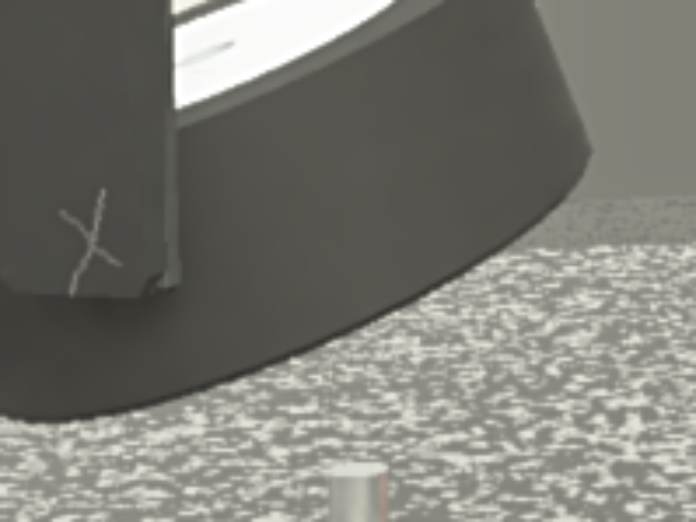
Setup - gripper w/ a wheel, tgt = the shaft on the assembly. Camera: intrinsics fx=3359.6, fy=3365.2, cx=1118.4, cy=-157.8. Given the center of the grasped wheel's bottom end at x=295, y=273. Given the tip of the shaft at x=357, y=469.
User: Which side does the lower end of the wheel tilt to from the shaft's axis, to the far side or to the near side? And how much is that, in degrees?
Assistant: 4° to the far side

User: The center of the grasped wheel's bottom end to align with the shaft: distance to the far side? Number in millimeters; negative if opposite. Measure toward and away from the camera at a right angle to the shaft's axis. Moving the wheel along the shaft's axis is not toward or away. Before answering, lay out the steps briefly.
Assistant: Lower end at x=295, y=273, shaft at x=357, y=469
Gap along the axis ≈ 15.1 mm
Pushed straight on, it lands at x=299, y=461
Its miss has a component of 10.9 px to the far side
Scale that way ≈ 2.97 px/mm
Offset = 10.9 / 2.97 = 3.7 mm
Answer: -3.7

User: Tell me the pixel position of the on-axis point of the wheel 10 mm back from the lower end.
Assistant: x=247, y=158

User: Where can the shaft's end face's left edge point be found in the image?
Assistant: x=326, y=471

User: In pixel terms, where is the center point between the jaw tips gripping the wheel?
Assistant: x=281, y=224

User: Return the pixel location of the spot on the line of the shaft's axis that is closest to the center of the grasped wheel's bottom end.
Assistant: x=354, y=278

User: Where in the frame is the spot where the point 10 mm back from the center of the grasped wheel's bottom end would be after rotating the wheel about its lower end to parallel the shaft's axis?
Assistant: x=293, y=146
